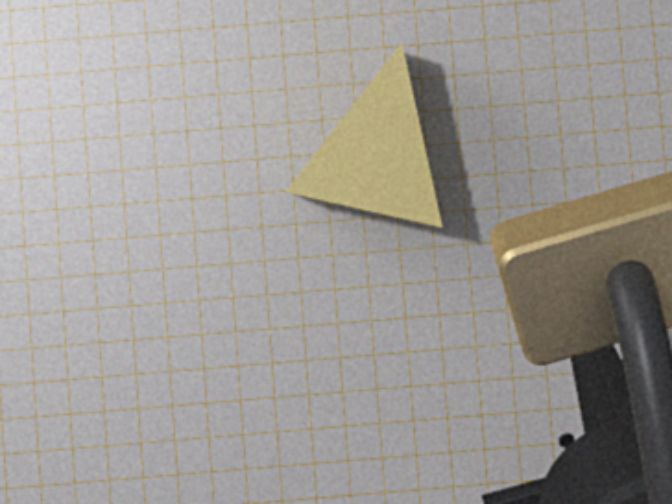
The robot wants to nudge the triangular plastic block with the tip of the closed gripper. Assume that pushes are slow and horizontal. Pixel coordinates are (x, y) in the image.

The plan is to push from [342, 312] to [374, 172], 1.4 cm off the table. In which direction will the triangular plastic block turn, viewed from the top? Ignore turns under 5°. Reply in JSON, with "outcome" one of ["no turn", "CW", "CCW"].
{"outcome": "no turn"}
